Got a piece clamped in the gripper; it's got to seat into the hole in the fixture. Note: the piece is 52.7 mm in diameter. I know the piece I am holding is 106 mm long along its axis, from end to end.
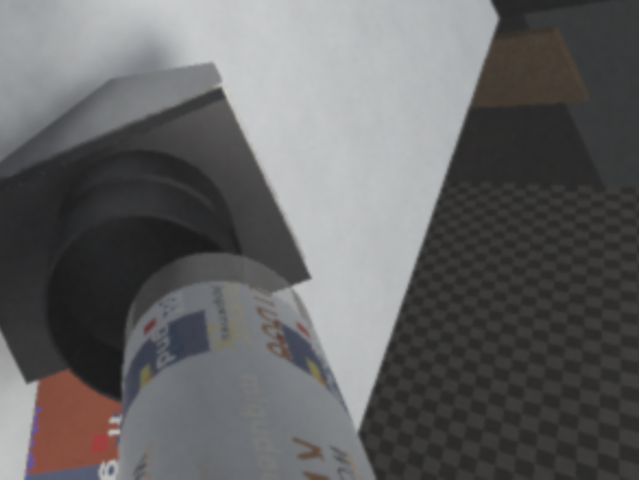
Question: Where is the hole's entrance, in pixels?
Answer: (143, 310)
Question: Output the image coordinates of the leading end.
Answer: (218, 336)
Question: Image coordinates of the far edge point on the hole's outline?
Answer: (151, 403)
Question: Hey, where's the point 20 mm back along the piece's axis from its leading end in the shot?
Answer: (228, 398)
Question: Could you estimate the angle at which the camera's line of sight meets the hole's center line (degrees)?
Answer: 37
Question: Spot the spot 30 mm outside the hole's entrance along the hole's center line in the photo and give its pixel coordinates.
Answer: (142, 396)
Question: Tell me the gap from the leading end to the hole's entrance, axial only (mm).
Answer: 9.5
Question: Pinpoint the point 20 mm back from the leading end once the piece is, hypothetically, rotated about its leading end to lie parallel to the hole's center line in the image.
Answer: (228, 398)
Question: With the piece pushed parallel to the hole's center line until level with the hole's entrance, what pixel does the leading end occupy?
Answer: (214, 312)
